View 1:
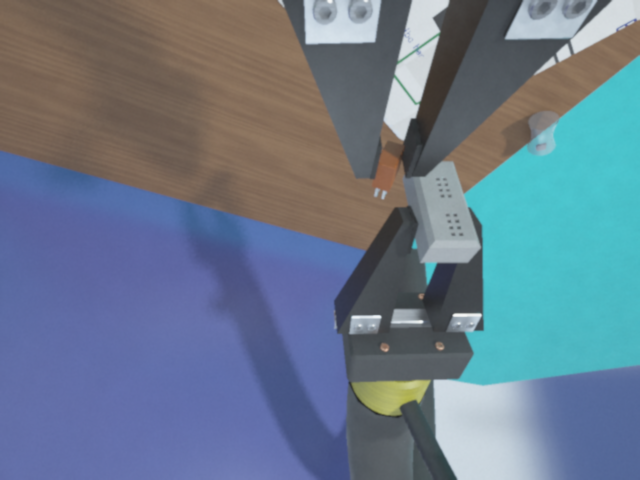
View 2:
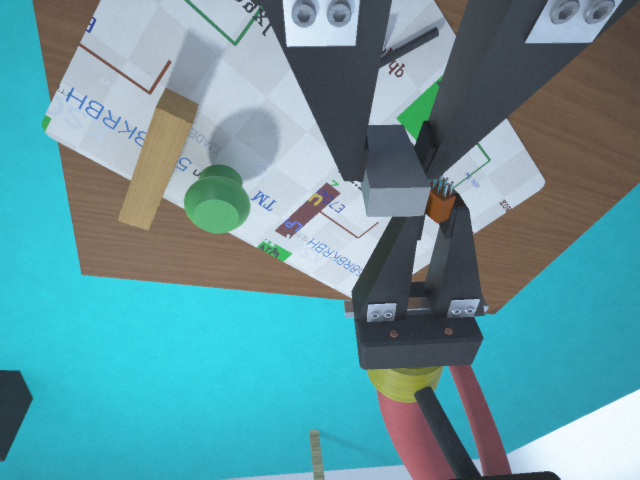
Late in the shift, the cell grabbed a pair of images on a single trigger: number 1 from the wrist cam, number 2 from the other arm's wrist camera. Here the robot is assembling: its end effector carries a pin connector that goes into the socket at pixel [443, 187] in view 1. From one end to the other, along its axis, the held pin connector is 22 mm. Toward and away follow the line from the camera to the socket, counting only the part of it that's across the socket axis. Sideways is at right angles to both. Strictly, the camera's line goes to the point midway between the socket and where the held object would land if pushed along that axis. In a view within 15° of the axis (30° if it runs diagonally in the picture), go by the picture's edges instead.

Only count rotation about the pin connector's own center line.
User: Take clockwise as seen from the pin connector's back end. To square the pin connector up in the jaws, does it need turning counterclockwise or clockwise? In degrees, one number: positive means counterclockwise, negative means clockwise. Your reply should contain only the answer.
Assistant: 26.4
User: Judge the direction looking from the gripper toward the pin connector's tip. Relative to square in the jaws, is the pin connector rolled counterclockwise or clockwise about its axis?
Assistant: Clockwise
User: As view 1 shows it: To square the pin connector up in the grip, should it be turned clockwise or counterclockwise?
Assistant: Counterclockwise
